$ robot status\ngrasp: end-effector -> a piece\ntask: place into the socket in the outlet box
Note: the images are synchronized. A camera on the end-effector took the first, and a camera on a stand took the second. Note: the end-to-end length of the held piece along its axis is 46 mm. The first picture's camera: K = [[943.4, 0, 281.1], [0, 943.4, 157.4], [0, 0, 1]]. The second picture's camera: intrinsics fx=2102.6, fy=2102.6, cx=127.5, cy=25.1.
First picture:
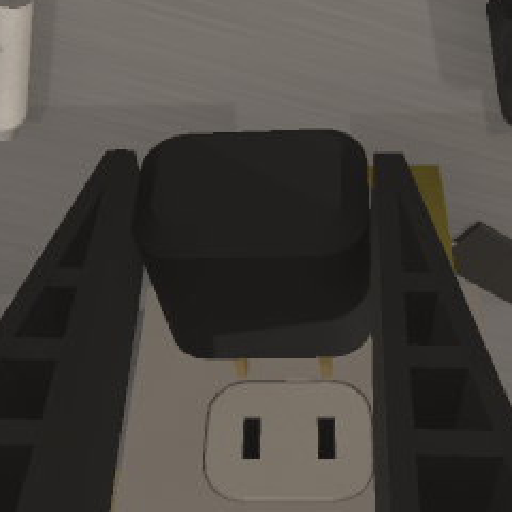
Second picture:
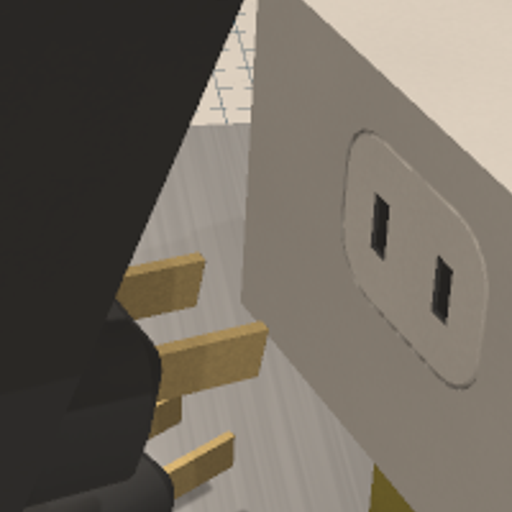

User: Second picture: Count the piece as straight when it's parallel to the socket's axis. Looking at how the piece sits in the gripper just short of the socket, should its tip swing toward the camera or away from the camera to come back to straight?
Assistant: Its tip should swing 8° toward the camera.
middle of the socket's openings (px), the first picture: (289, 437)
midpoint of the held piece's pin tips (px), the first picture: (285, 359)
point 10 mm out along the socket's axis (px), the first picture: (287, 405)
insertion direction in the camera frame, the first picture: [0.03, 0.73, 0.68]
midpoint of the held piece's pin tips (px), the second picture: (230, 312)
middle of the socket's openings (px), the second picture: (410, 258)
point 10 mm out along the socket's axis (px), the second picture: (332, 281)
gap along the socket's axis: 22.7 mm
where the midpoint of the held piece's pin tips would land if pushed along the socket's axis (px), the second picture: (410, 257)
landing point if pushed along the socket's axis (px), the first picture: (289, 437)
